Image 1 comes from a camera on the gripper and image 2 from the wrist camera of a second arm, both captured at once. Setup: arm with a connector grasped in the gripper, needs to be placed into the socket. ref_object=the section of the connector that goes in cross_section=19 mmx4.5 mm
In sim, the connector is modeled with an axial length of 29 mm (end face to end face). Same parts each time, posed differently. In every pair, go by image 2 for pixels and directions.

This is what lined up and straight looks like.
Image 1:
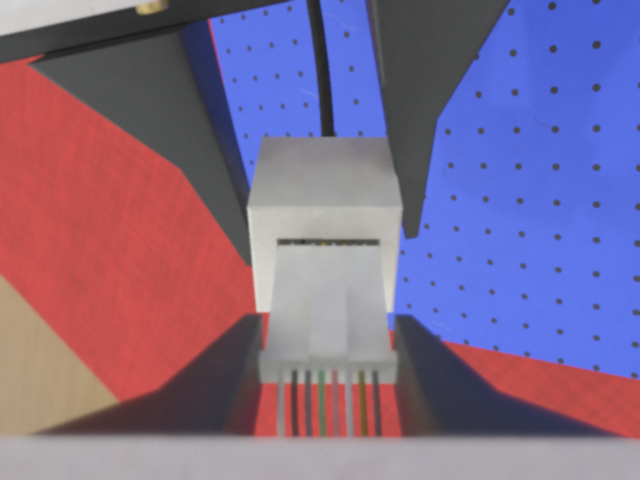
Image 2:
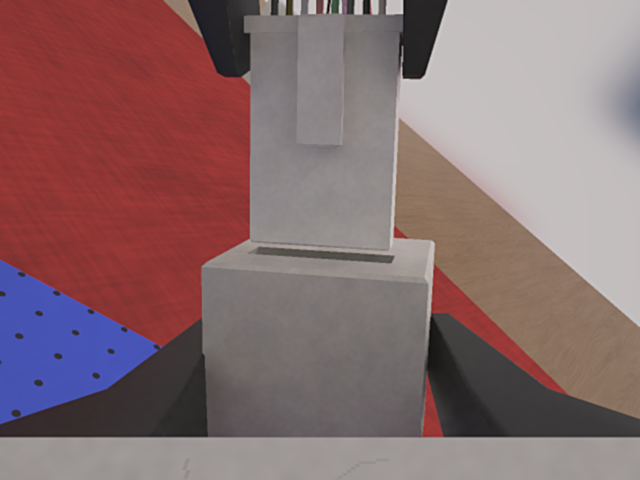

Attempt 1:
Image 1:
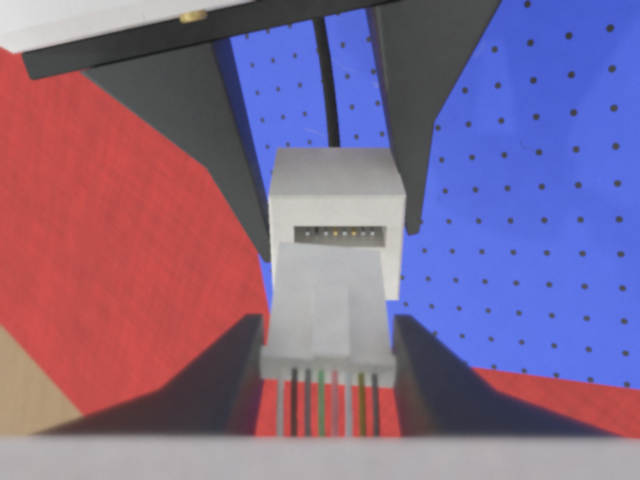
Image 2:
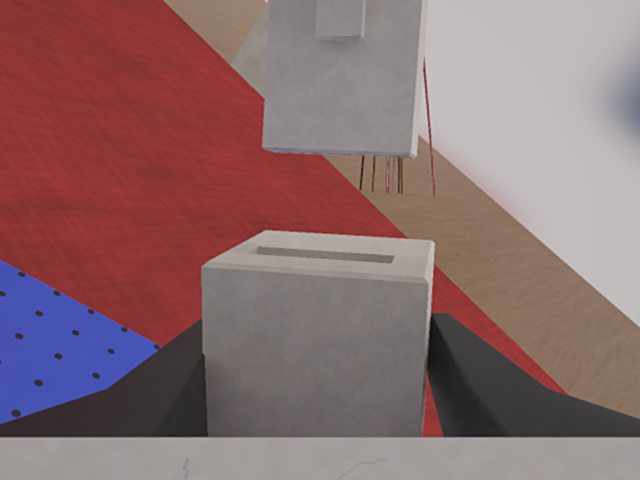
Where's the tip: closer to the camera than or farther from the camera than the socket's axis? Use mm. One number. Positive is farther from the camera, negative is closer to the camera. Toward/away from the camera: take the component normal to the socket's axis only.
-4.2
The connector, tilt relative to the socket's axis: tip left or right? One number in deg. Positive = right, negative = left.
-2
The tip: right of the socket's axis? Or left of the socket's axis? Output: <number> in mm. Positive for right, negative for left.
1.9
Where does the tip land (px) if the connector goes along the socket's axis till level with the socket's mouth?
[335, 261]
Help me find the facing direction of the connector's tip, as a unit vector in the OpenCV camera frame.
[-0.06, 1.00, 0.07]

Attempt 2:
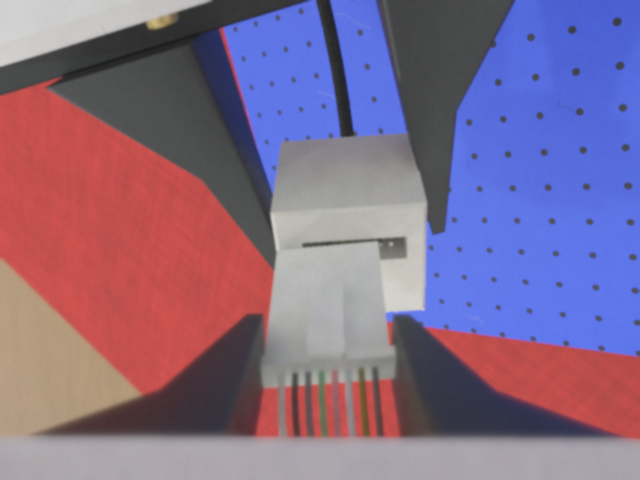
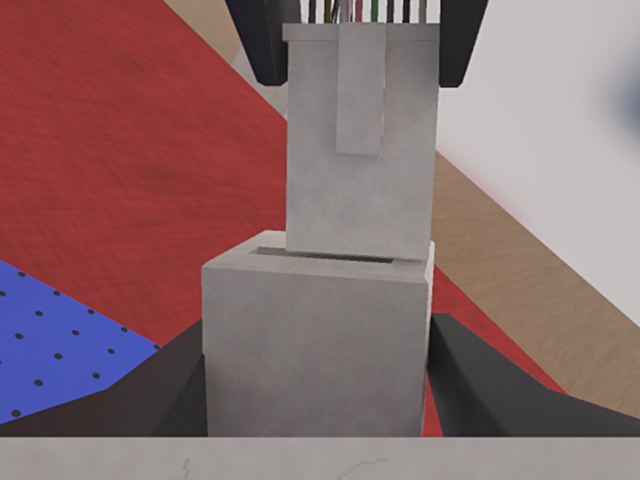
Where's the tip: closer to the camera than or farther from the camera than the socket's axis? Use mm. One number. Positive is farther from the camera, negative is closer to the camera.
-0.8
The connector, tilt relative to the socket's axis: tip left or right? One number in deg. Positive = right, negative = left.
0
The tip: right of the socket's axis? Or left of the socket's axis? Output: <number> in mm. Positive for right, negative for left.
5.0
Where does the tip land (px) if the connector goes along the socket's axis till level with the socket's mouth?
[357, 256]
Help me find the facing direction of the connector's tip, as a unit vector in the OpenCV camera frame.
[-0.03, 0.98, 0.19]

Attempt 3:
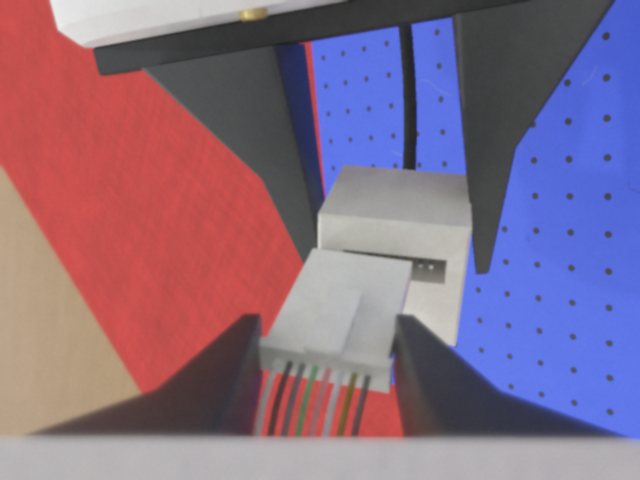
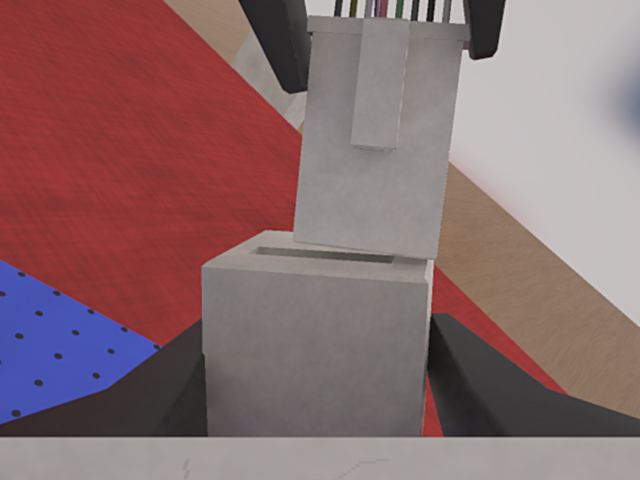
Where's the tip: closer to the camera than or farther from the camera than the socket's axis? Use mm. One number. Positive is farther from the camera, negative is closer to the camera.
-1.6
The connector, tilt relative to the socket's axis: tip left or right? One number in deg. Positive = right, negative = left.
-4
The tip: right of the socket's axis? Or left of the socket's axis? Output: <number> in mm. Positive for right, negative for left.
5.8
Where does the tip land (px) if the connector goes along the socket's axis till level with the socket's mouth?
[364, 258]
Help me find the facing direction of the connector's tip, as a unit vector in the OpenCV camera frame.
[-0.10, 0.99, 0.11]

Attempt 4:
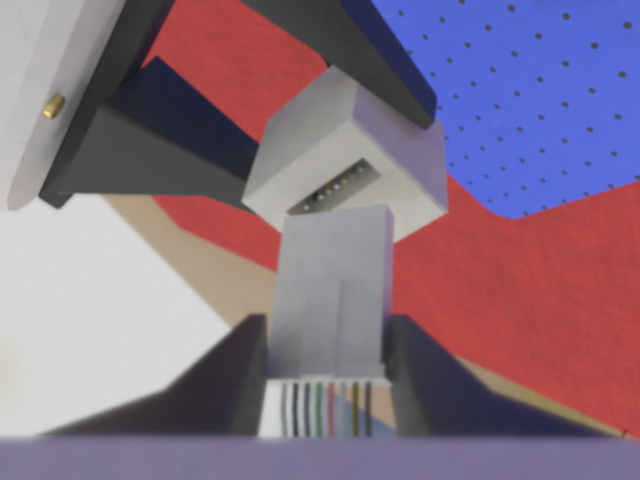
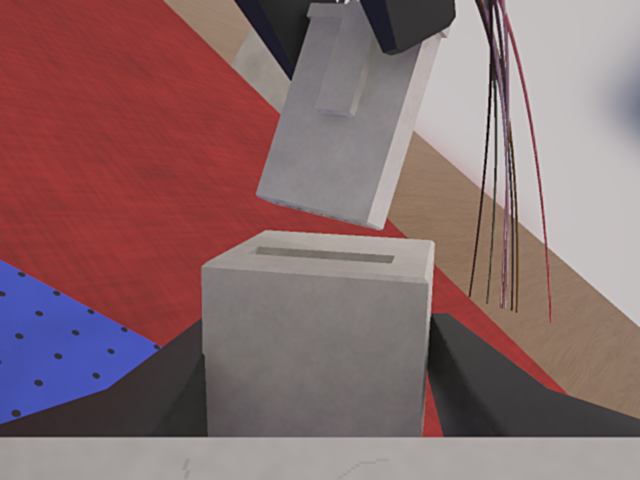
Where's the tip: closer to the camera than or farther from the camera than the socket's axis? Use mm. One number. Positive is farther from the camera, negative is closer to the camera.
1.5
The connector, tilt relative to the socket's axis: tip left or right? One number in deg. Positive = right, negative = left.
-16
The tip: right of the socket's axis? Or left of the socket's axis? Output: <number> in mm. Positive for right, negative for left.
-0.9
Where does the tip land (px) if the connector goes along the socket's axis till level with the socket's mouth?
[315, 252]
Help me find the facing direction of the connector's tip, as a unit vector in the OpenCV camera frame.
[-0.30, 0.95, -0.04]

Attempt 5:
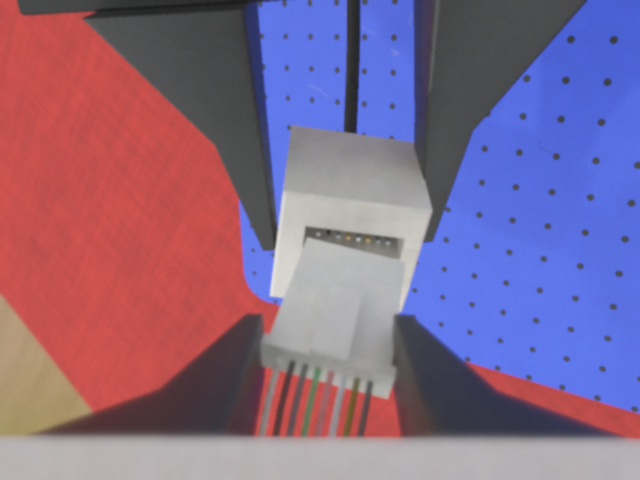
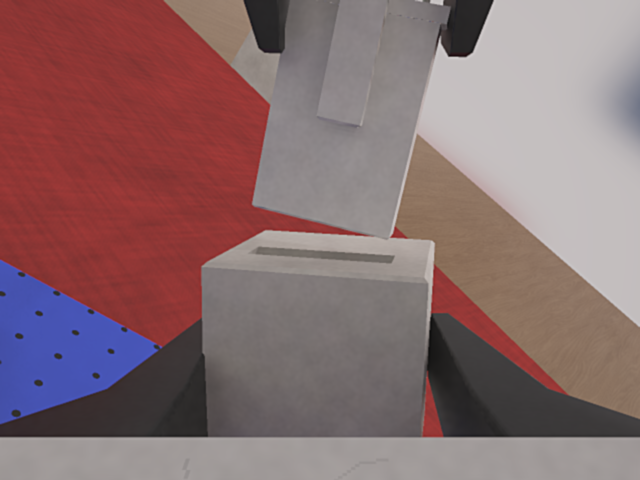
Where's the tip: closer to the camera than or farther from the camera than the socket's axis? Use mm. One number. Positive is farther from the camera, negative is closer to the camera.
0.1
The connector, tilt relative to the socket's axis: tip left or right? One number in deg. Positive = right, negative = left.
-10
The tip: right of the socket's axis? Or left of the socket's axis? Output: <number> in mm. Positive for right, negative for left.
0.0
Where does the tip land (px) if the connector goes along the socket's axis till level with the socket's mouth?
[321, 254]
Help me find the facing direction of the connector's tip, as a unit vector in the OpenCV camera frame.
[-0.21, 0.95, 0.21]
